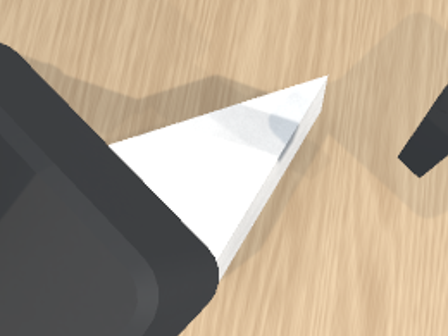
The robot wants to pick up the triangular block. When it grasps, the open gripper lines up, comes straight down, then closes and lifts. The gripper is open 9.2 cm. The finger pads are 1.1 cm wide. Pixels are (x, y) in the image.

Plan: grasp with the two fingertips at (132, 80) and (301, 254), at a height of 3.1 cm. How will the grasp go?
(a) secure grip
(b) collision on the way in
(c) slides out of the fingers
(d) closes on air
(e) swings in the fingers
a
